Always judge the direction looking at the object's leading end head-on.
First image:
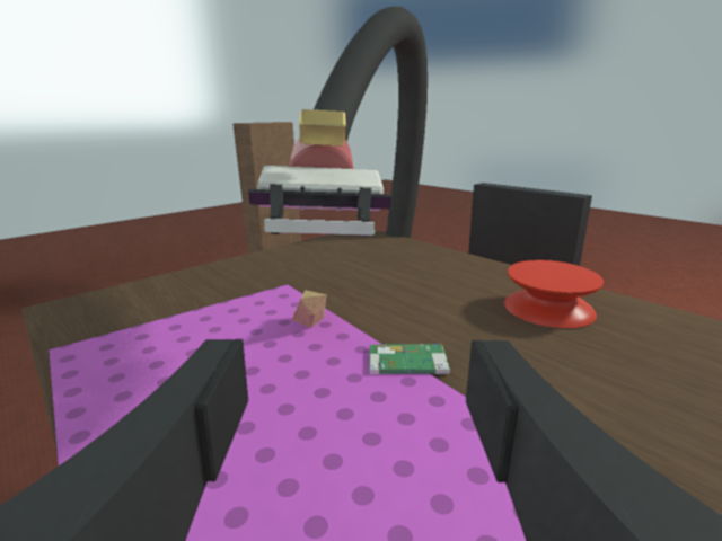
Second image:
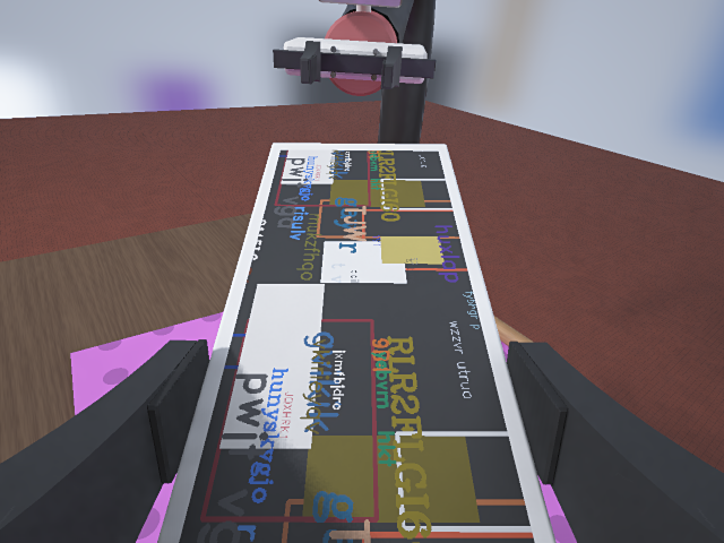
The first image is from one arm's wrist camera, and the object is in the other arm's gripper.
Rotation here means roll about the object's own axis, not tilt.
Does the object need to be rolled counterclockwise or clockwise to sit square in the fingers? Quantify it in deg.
0°

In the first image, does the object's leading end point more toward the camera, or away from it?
Toward
